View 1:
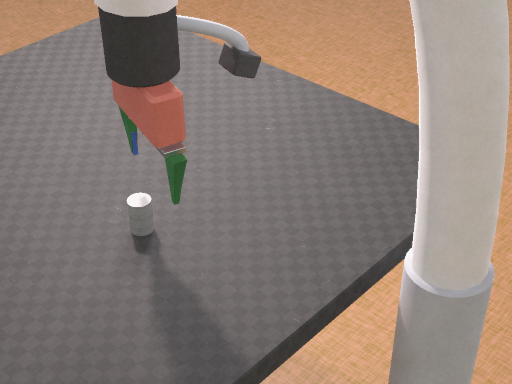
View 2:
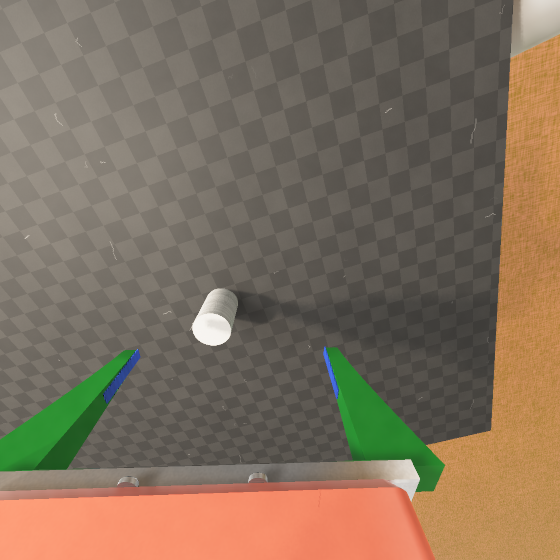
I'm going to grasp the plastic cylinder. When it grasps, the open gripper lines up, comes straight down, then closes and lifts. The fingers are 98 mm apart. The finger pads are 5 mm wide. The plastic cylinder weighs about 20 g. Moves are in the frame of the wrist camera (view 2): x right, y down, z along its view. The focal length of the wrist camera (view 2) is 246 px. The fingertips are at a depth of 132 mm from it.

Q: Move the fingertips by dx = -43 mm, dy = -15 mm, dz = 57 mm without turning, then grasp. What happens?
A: It's held firmly, and lifts cleanly.

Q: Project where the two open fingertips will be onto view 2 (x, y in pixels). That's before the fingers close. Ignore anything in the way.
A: (126, 310) and (255, 309)

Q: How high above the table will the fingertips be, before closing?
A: 18 mm
